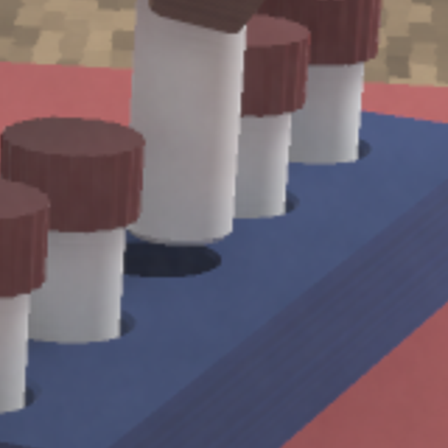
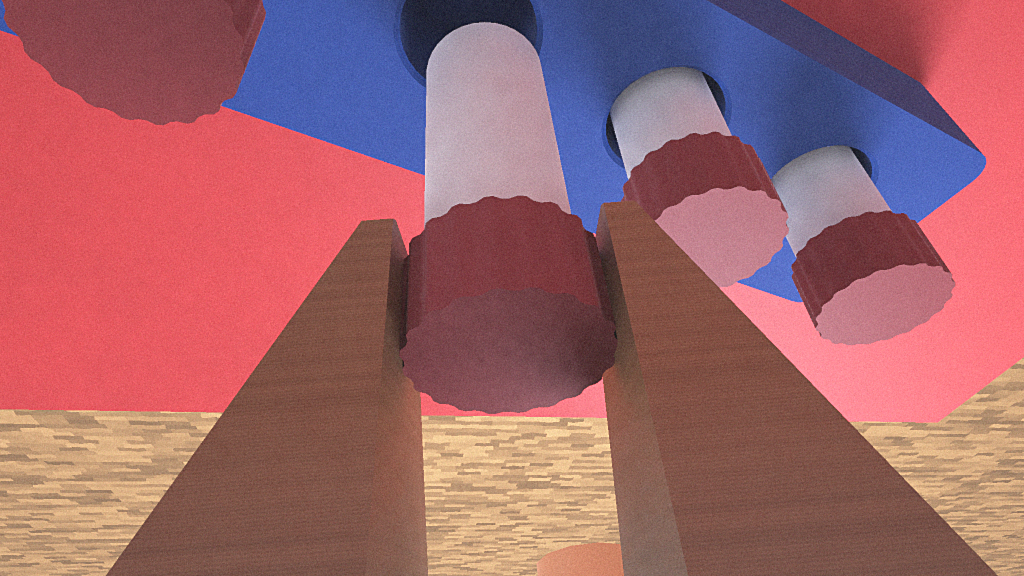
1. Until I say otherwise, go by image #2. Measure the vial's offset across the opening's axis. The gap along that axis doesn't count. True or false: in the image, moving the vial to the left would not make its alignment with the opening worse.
True
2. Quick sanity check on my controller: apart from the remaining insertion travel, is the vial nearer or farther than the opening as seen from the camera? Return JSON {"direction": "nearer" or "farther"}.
{"direction": "farther"}
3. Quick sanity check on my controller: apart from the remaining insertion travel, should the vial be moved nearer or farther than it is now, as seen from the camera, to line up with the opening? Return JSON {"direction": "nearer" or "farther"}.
{"direction": "nearer"}
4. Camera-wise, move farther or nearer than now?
Nearer
